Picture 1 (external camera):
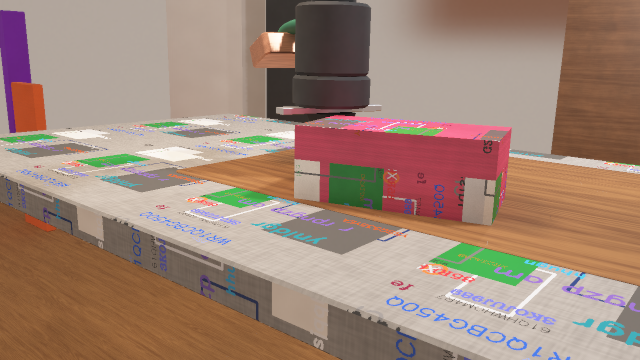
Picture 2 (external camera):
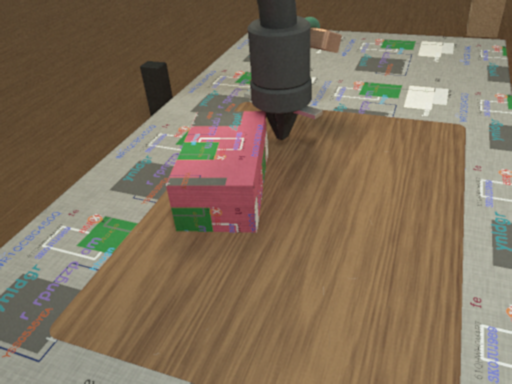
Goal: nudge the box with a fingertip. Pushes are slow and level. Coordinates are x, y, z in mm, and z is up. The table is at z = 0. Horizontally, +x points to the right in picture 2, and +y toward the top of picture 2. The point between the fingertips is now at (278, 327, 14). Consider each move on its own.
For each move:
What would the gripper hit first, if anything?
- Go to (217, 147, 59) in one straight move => The box
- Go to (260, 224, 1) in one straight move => The box
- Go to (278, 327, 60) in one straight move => Nothing
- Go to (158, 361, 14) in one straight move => The box
